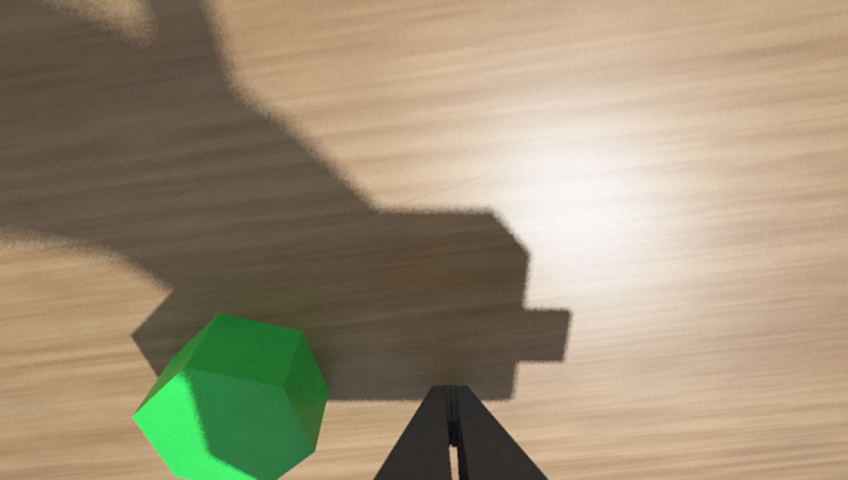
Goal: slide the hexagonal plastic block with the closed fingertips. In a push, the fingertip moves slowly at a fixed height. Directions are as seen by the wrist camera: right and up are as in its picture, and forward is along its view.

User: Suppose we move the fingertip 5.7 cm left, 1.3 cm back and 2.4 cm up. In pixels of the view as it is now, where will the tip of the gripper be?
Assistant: [259, 330]

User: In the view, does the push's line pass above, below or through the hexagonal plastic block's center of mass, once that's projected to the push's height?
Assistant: Above it

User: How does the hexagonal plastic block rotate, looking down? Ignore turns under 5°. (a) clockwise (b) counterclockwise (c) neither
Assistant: b

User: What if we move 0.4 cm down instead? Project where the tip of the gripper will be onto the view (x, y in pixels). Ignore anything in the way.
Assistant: [448, 409]

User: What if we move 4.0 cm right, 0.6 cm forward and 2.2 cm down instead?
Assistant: [568, 457]

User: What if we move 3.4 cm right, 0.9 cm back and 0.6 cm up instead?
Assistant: [561, 388]

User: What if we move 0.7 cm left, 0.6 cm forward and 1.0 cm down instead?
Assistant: [426, 421]
